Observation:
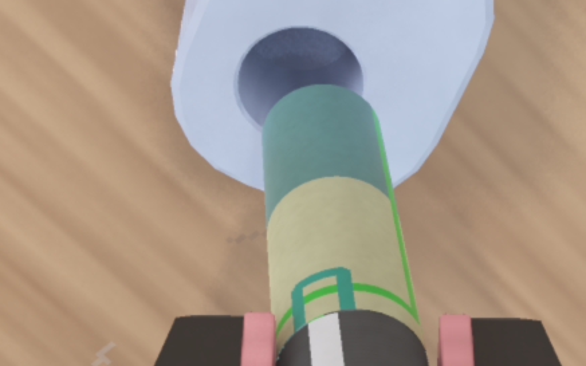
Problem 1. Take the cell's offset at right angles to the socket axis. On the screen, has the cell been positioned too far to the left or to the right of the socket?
It has been positioned too far to the right.
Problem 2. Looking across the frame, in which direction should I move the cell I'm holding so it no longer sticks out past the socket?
To the left.
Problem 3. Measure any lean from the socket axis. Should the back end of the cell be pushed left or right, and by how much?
Left, 3.3°
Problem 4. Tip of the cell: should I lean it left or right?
Right.
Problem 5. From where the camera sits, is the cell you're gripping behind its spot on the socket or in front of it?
Behind
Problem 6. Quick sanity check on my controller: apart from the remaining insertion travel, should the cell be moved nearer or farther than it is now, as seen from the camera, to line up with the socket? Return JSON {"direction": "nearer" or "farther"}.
{"direction": "nearer"}
